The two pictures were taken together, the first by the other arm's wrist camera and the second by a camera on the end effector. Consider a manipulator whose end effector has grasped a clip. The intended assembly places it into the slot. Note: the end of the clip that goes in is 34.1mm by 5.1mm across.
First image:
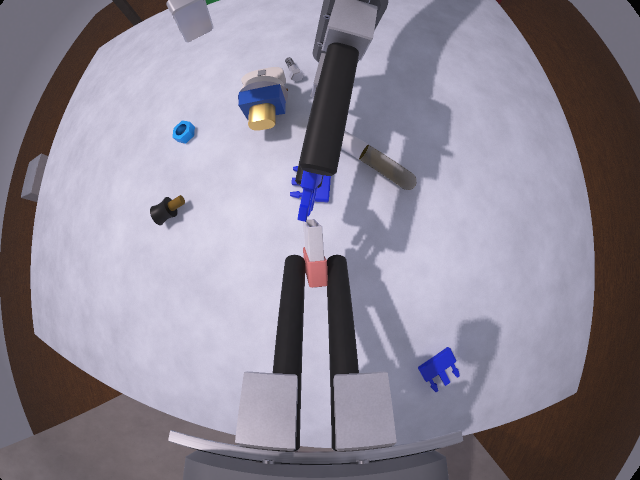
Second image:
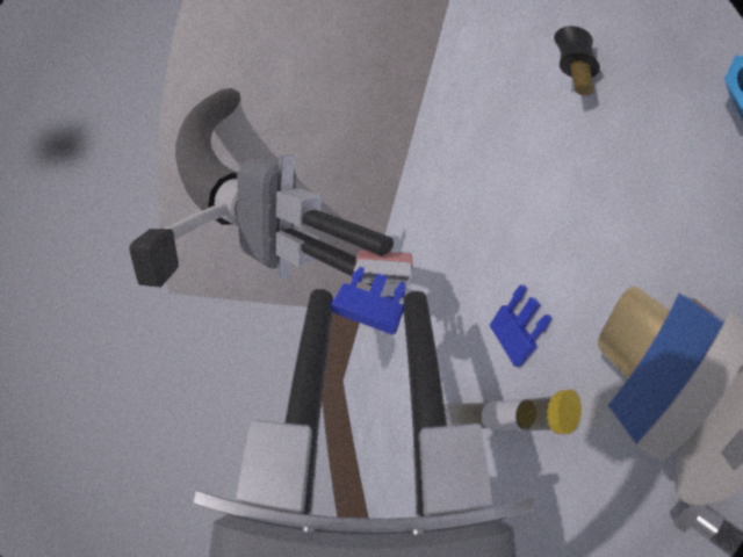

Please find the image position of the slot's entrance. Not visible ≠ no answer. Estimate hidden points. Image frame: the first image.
x=311, y=222

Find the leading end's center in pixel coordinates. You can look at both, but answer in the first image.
x=305, y=214

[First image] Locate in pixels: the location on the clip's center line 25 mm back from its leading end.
x=313, y=175

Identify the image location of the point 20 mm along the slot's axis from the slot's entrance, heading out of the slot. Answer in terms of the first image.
x=309, y=191

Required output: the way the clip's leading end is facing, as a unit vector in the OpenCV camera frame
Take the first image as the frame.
[-0.20, 0.91, 0.36]

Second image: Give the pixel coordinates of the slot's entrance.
x=382, y=278

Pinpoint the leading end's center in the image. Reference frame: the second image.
x=381, y=277

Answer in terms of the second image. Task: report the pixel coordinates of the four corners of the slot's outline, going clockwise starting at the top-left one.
x=355, y=272, x=409, y=276, x=408, y=284, x=355, y=280

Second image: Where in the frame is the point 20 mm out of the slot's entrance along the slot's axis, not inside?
x=379, y=292

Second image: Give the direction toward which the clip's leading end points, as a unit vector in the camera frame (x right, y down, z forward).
[0.30, -0.61, 0.73]

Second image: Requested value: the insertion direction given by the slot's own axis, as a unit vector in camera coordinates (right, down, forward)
[0.12, -0.43, 0.89]

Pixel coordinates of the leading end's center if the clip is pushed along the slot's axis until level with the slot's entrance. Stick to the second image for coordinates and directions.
x=382, y=273

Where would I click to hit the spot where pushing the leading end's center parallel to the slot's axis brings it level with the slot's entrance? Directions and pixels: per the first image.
x=306, y=223

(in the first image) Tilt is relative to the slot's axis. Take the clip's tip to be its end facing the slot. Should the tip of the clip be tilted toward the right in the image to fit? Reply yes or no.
yes

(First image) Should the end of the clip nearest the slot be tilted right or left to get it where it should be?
right

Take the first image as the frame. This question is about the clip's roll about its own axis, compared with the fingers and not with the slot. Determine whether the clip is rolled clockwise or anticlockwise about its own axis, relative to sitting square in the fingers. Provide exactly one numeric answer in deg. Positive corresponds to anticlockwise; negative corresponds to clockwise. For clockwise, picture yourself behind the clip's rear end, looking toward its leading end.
-11

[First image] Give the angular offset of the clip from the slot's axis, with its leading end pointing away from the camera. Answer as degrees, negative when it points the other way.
+10

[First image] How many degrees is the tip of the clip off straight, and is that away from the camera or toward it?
10°, away from the camera

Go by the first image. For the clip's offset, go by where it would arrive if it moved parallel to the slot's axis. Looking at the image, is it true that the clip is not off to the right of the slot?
Yes

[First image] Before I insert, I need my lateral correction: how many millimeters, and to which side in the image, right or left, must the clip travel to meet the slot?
3 mm, right

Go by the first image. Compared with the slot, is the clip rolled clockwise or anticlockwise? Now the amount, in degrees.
Clockwise, 13°

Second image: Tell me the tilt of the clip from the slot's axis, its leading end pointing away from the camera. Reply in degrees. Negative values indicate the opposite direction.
-15

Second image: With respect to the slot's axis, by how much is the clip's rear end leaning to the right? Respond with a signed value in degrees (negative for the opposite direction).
-9

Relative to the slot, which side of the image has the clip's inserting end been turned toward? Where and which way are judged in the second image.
Right
